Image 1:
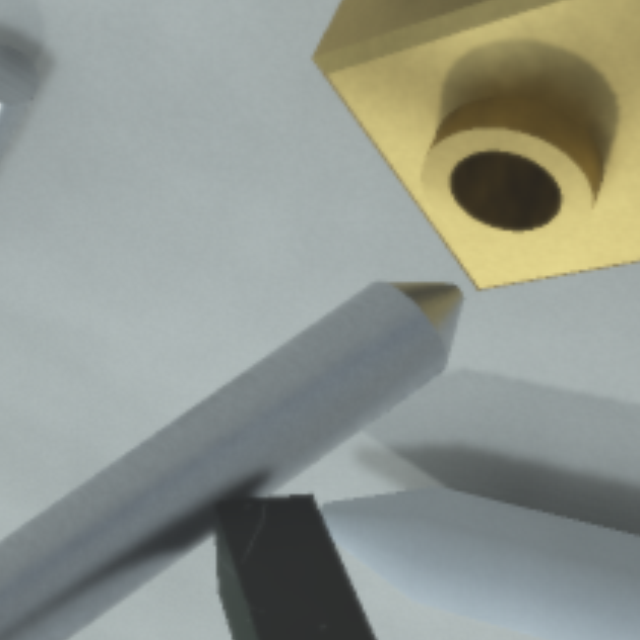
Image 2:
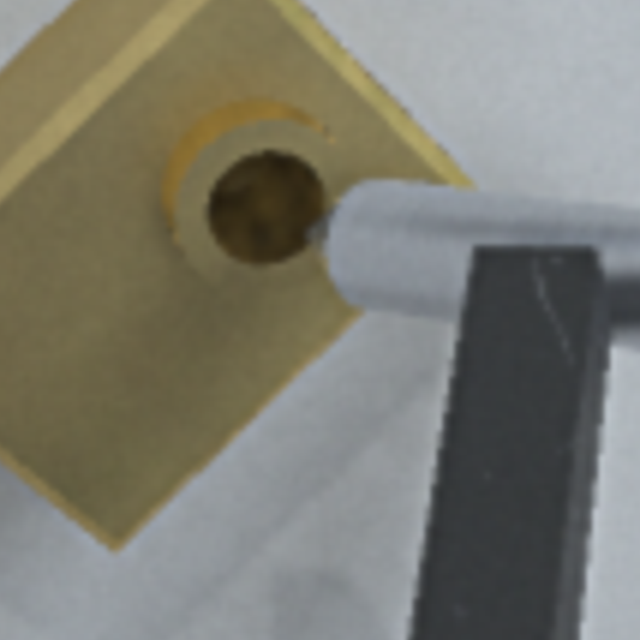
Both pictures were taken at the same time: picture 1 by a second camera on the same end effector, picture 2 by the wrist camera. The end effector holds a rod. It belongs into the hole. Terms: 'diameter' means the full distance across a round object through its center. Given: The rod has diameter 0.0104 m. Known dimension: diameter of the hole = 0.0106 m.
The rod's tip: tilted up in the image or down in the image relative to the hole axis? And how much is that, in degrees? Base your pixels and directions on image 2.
down, 9°
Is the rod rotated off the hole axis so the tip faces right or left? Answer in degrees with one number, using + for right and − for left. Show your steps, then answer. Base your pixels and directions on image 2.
Tip at [317, 236]
20 mm back along its center line: [506, 262]
If it were straight, that would be at [394, 341]
The difference has a component of 131.4 px right
At about 13.07 px/mm, that's 131.4 / 13.07 = 10.1 mm
Its back end leans asin(10.1 / 20) = 30° that way, so its tip points left
Answer: -30
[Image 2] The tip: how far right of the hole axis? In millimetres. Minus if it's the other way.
1.2
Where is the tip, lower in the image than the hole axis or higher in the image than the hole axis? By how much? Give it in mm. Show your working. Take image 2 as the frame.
Tip at [317, 236], hole at [267, 208]
Gap along the axis ≈ 12.5 mm
Pushed straight in, it lands at [277, 179]
Its miss has a component of 27.4 px up in the image
Scale that way ≈ 10.8 px/mm
Offset = 27.4 / 10.8 = 2.5 mm
Answer: higher, 2.5 mm
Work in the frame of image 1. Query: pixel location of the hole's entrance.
[504, 191]
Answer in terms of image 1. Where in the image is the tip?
[456, 292]
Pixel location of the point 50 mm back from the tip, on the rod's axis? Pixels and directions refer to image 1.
[32, 590]
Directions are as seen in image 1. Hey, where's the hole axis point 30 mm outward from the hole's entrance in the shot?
[421, 413]
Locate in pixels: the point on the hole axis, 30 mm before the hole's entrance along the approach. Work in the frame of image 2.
[372, 360]
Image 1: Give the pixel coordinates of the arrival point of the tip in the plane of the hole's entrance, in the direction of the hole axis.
[488, 206]
